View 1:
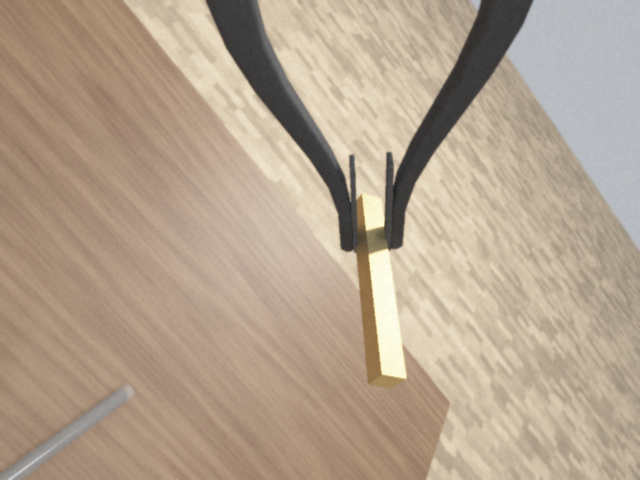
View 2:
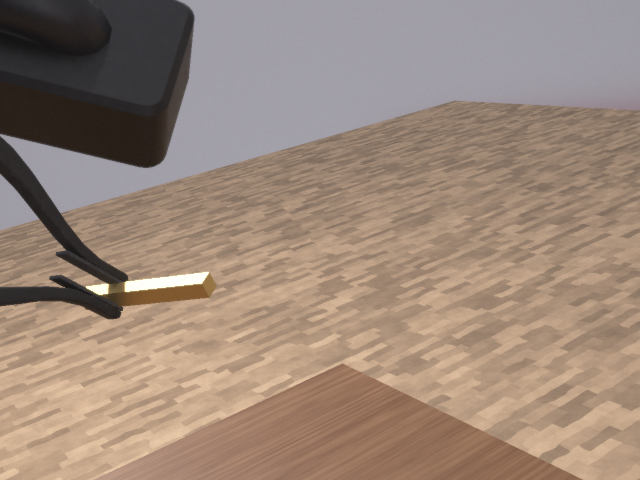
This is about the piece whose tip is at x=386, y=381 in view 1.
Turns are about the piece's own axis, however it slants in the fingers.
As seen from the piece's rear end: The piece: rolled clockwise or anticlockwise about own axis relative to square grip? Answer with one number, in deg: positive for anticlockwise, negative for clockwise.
30.1

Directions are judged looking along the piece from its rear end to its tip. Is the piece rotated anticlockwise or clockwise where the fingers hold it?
anticlockwise
